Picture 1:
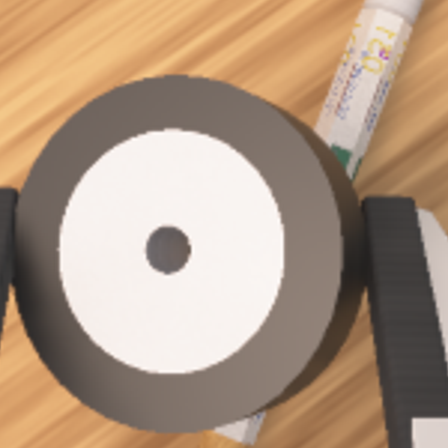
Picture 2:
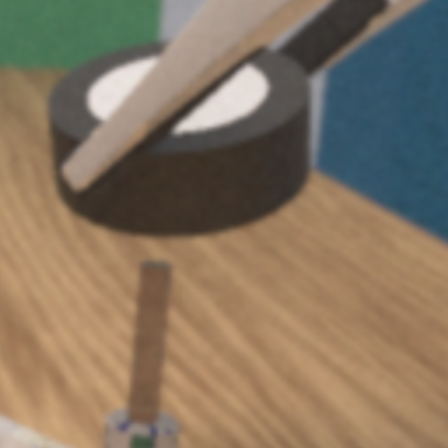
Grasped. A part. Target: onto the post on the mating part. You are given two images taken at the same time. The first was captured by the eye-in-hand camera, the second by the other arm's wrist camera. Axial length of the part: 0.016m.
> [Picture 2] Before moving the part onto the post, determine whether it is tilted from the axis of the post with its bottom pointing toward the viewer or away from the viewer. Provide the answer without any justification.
away
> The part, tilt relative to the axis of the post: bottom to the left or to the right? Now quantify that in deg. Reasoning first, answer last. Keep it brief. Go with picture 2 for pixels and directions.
Bottom at (181, 176)
10 mm back along its center line: (178, 122)
If it were straight, that would be at (186, 117)
The difference has a component of 7.8 px to the left
At about 6.02 px/mm, that's 7.8 / 6.02 = 1.3 mm
Its top leans asin(1.3 / 10) = 7° that way, so its bottom points to the right
Answer: right, 7°
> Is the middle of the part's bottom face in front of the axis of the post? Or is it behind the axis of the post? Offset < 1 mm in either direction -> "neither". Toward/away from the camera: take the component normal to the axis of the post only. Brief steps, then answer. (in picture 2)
Bottom at (181, 176), post at (156, 264)
Gap along the axis ≈ 15.5 mm
Pushed straight on, it lands at (173, 265)
Its miss has a component of 0.8 px away from the viewer
Scale that way ≈ 1.36 px/mm
Offset = 0.8 / 1.36 = 0.6 mm
Answer: neither
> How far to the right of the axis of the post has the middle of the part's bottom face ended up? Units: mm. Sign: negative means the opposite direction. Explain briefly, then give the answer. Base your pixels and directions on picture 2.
Bottom at (181, 176), post at (156, 264)
Gap along the axis ≈ 15.5 mm
Pushed straight on, it lands at (173, 265)
Its miss has a component of 16.9 px to the right
Scale that way ≈ 5.82 px/mm
Offset = 16.9 / 5.82 = 2.9 mm
Answer: +2.9
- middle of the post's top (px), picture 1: (196, 236)
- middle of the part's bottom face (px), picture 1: (209, 252)
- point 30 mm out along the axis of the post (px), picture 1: (197, 230)
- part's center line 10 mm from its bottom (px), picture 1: (183, 250)
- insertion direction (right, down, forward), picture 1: [0.01, 0.17, 0.99]
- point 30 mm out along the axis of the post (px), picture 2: (171, 89)
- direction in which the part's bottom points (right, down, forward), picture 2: [0.13, 0.83, 0.54]
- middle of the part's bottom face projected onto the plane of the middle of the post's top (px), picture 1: (207, 253)
